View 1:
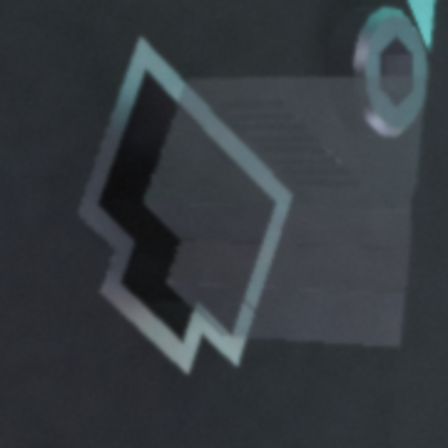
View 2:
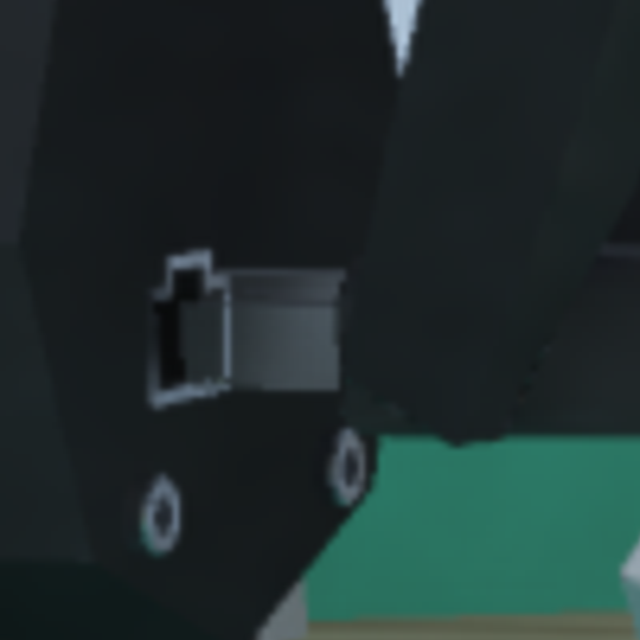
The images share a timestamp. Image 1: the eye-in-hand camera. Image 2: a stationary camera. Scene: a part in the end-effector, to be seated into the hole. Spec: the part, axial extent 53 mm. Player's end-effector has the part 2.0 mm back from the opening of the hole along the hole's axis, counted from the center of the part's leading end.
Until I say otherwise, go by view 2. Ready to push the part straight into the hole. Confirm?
Yes. It's lined up and straight, so guide it straight in.
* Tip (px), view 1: (226, 205)
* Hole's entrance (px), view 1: (188, 203)
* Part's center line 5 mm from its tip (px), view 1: (321, 207)
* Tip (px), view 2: (212, 339)
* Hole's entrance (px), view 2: (189, 339)
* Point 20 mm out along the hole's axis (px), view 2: (416, 341)
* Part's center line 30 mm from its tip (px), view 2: (557, 341)
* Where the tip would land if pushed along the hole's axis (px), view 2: (189, 339)
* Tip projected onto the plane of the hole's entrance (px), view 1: (188, 204)
